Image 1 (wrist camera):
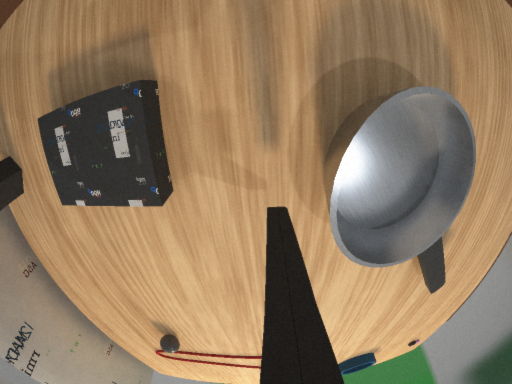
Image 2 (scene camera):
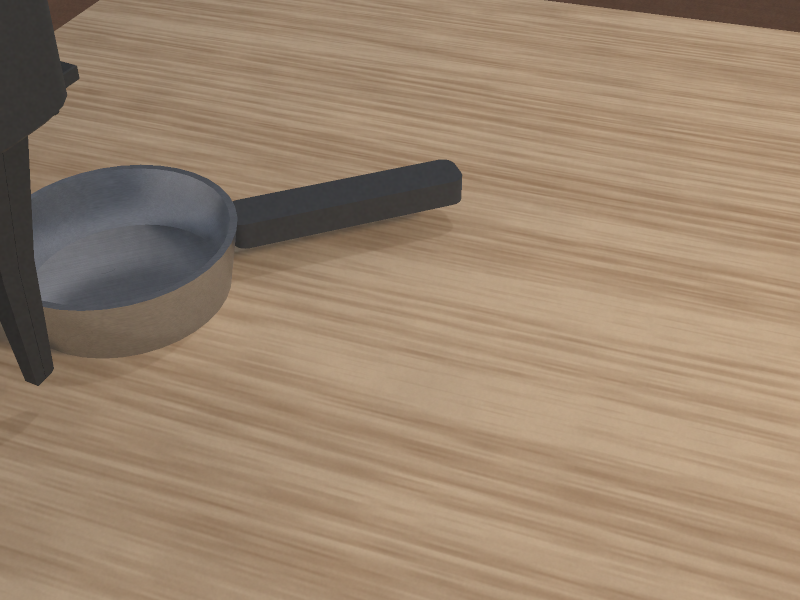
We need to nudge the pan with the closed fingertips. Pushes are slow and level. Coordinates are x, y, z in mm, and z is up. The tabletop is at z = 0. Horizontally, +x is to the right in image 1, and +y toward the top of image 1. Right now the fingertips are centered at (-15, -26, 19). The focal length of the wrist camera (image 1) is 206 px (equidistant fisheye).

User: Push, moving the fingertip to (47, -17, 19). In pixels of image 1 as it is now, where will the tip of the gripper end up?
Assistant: (380, 196)

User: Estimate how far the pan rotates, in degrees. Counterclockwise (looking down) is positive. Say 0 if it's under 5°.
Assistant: 0
